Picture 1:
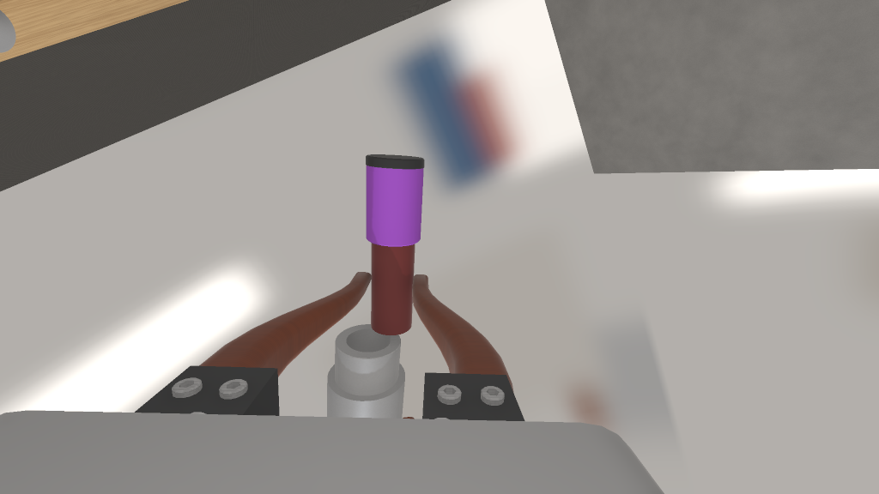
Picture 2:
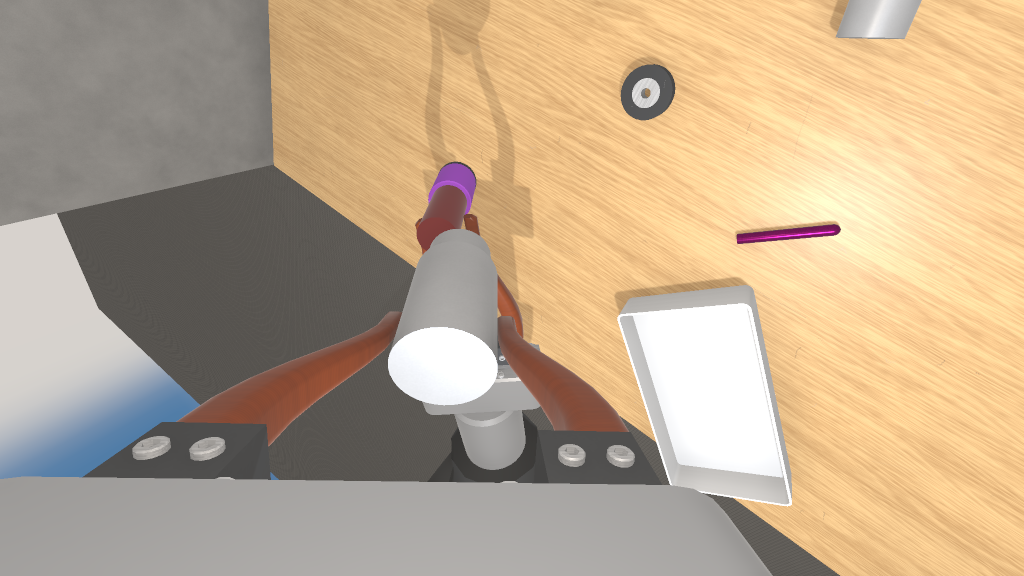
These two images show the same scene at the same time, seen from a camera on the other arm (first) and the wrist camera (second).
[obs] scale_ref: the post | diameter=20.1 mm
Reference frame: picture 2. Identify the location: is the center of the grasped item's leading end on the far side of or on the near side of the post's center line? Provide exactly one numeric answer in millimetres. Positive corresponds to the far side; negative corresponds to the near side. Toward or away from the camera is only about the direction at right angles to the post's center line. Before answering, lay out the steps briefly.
Picture 2: leading end at [460, 256], post at [437, 236]
Picture 1: leading end at [368, 339], post at [391, 324]
Let g be the gap along the axis, d the offset away from picture 2's camera, and s the offset to the right in picture 2
s ≈ 13.2 mm
In picture 2 it looks 5.3 mm out along the axis: 0.47 g + 0.88 d - 0.06 s = 5.3
In picture 1 it looks 6.9 mm out along the axis: 0.87 g + 0.47 d + 0.17 s = 6.9
Solving: g = 2.3 mm, d = 5.7 mm
=> 5.7

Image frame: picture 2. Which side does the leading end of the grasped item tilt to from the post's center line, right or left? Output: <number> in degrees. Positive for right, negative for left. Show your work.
Leading end at [460, 256]
50 mm back along its center line: [450, 320]
If it were straight, that would be at [445, 318]
The difference has a component of 5.2 px right
At about 2.57 px/mm, that's 5.2 / 2.57 = 2.0 mm
Its back end leans asin(2.0 / 50) = 2° that way, so its leading end points left
=> -2

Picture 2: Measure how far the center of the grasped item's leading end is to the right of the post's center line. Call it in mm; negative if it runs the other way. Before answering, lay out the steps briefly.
Leading end at [460, 256], post at [437, 236]
Gap along the axis ≈ 2.4 mm
Pushed straight on, it lands at [460, 254]
Its miss has a component of 27.2 px right
Scale that way ≈ 2.07 px/mm
Offset = 27.2 / 2.07 = 13.1 mm
=> 13.1
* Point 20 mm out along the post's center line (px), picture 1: [390, 358]
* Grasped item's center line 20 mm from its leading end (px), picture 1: [367, 376]
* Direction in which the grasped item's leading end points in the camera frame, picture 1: [0.09, -0.96, -0.28]
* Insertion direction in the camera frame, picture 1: [0.06, -0.95, -0.30]
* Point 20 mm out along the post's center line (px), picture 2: [430, 256]
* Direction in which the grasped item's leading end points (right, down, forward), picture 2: [-0.03, -0.56, 0.82]
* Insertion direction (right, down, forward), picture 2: [0.01, -0.55, 0.84]
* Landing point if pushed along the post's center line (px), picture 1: [368, 335]
